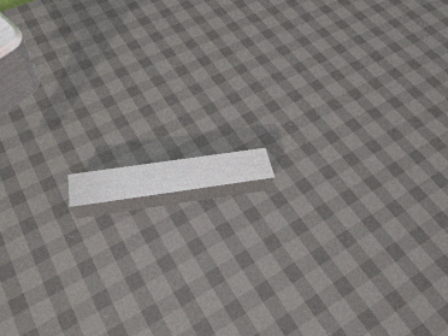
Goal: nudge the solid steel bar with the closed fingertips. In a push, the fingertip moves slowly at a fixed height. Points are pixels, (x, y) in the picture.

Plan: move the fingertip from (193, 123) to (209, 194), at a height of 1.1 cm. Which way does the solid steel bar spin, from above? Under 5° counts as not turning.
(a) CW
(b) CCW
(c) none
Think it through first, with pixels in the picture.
In the picture, it goes mostly down.
The center of mass is at (171, 182).
The push's line passes right of the center of mass.
Pushing down, right of the center of mass, turns it clockwise.
Answer: a
